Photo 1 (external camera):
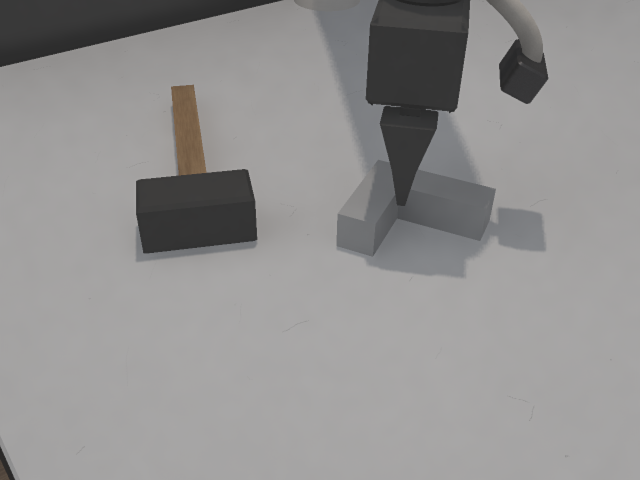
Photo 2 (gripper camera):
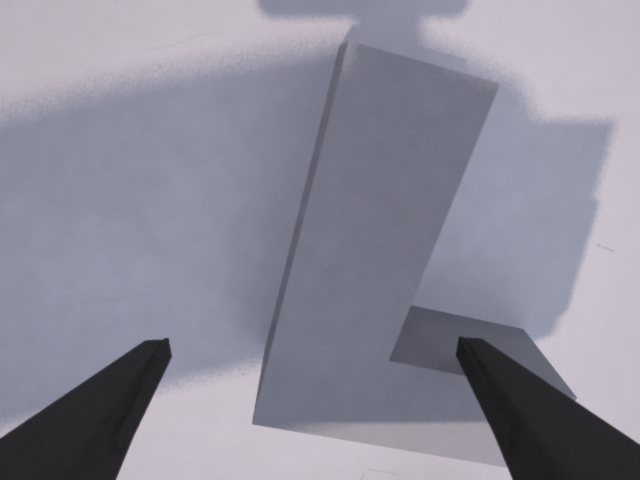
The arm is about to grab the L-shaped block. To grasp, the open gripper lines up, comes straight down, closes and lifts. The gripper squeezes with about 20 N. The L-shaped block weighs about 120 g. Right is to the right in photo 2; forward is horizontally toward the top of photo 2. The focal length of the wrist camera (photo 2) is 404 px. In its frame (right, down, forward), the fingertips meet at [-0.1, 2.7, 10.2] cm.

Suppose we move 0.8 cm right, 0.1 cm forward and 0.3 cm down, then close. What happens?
It's held firmly, and lifts cleanly.

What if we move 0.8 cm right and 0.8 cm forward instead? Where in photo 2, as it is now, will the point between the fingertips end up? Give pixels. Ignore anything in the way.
[347, 318]

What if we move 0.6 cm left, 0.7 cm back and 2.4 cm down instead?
[295, 314]

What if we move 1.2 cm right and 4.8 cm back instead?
[354, 474]

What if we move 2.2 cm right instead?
[400, 345]

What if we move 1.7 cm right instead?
[383, 345]
